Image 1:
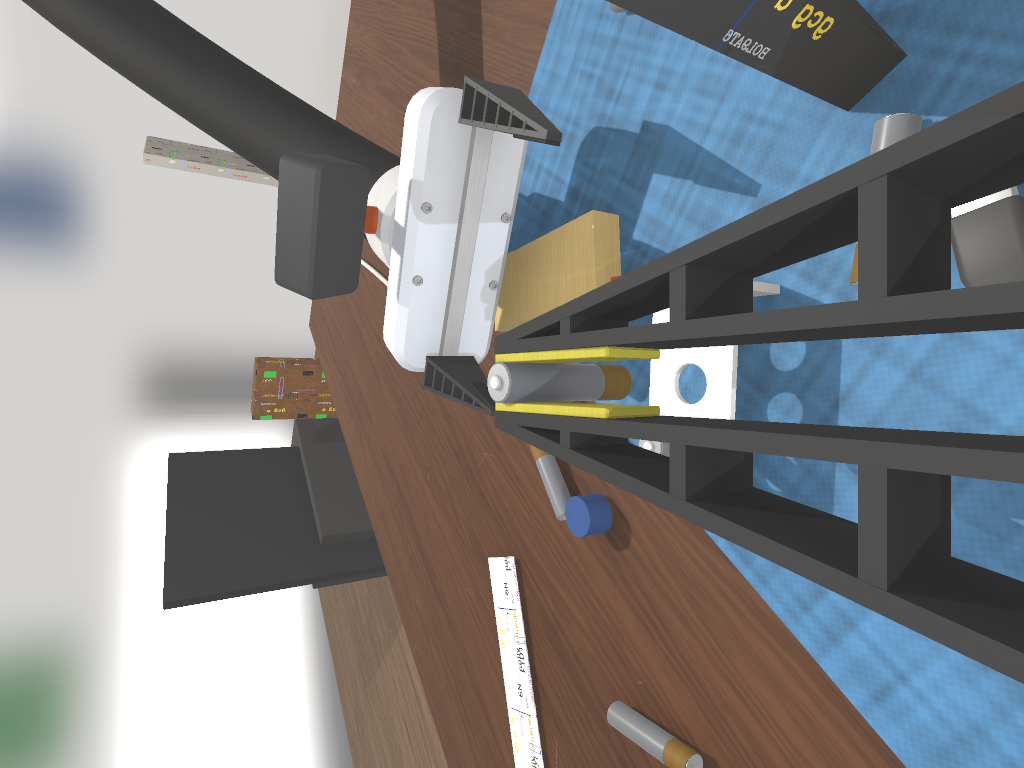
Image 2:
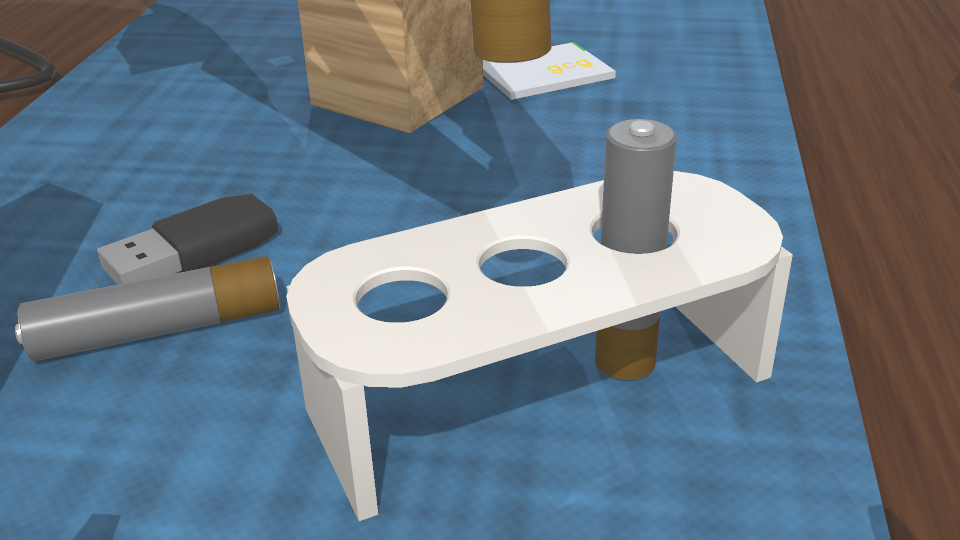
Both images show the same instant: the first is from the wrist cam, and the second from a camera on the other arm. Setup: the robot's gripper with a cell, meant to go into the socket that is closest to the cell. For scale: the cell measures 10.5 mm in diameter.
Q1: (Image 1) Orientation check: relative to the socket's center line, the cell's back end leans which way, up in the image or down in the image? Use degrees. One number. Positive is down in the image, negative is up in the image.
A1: 0

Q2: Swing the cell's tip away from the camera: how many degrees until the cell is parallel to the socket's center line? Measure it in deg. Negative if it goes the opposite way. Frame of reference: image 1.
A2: -5

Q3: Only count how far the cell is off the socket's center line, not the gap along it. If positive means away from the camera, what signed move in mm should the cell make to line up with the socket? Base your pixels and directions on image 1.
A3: +2.2 mm

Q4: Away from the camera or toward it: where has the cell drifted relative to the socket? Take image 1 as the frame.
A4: Toward it

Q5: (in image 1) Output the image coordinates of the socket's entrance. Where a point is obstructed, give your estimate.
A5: (689, 384)

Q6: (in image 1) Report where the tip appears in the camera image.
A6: (619, 382)

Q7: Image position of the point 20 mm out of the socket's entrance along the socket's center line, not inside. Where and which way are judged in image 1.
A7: (644, 383)

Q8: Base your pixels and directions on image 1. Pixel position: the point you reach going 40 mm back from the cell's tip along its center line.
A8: (510, 382)

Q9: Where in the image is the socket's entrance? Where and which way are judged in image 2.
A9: (523, 260)

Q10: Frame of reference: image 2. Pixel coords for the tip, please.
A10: (512, 52)

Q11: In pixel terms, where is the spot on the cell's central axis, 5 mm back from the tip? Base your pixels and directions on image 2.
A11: (510, 15)

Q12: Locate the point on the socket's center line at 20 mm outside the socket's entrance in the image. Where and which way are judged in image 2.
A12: (523, 141)

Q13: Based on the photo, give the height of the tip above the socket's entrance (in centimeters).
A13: 3.26 cm

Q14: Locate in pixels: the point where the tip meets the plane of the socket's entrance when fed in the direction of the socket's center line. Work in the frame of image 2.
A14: (513, 254)

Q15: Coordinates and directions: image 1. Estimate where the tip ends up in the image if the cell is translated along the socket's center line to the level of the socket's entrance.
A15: (694, 382)

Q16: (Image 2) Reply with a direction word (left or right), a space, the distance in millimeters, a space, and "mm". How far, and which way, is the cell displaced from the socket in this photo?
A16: left 1.4 mm

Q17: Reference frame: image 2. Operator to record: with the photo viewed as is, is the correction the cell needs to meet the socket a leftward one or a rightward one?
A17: Rightward
